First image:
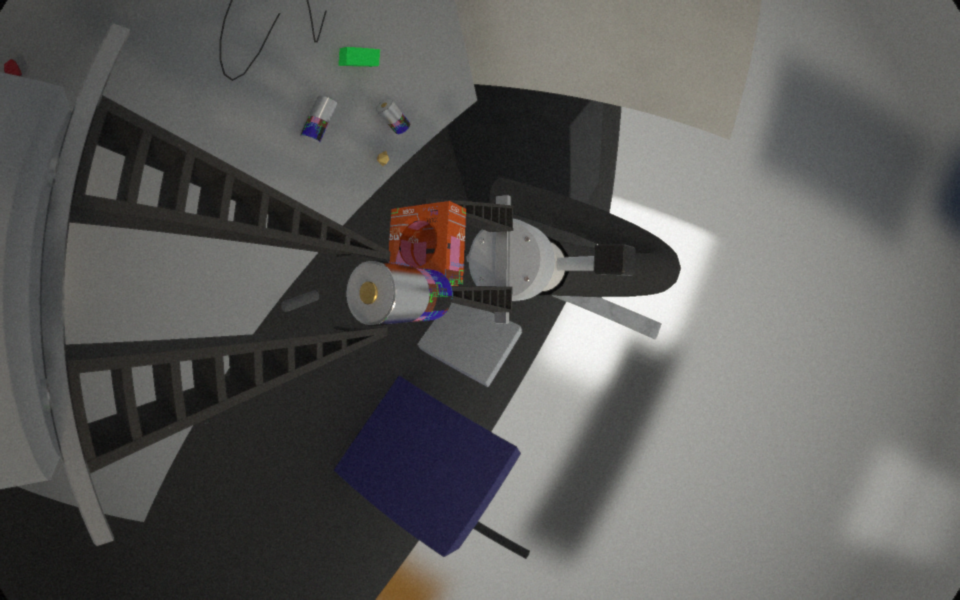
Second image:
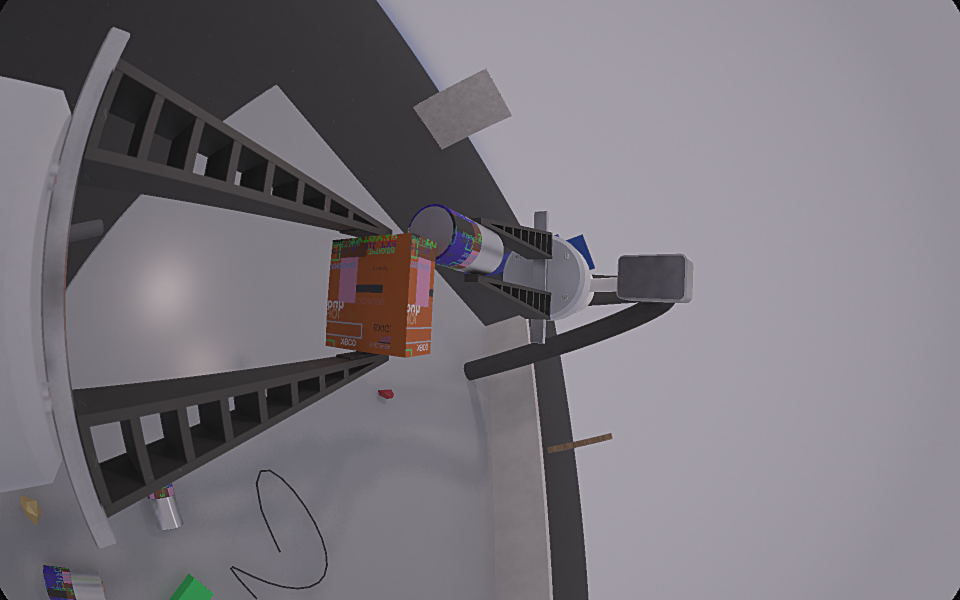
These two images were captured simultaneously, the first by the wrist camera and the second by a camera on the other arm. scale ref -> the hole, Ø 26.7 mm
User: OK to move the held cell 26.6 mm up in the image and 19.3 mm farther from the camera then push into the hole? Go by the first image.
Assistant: No. Tilt the held cell's rear end 5.7° farther from the camera, pivoting on its tip. Then make that move, and slide it straight in.
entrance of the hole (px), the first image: (414, 242)
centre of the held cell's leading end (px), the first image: (430, 295)
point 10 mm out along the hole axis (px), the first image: (403, 240)
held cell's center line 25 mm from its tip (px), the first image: (403, 294)
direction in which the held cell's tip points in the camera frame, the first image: [0.36, 0.00, 0.93]
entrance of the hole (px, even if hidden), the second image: (389, 298)
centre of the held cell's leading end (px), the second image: (429, 232)
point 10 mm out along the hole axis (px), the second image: (402, 299)
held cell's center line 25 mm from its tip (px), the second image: (459, 243)
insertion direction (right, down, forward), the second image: [-0.36, -0.06, -0.93]
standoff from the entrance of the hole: 4.3 mm
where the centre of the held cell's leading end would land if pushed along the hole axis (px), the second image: (424, 230)
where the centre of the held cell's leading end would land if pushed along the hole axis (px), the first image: (435, 295)

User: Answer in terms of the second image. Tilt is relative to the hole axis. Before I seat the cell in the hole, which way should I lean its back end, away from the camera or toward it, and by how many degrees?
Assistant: Away from the camera, by 5.5 degrees.

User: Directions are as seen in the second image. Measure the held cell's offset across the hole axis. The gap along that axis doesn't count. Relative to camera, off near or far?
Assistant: Near

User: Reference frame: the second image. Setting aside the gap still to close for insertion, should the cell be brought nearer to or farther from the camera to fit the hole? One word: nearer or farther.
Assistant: farther
